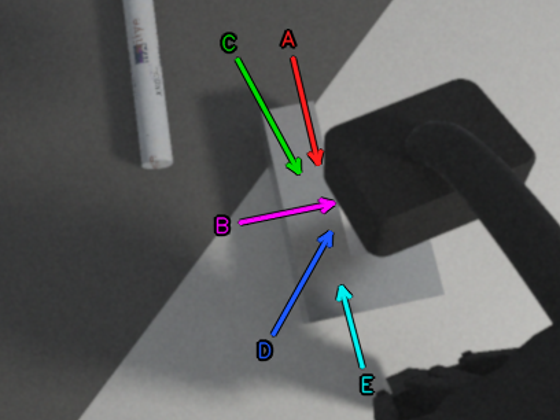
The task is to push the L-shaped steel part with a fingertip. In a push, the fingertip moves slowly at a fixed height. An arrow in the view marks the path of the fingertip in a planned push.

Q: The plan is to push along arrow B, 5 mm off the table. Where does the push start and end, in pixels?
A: From [240, 222] to [332, 203]

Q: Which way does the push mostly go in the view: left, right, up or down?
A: right

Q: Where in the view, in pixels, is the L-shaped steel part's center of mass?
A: [330, 231]

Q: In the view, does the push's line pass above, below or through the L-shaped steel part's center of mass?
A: Above it

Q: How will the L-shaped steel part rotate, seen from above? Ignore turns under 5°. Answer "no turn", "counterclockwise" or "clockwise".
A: clockwise
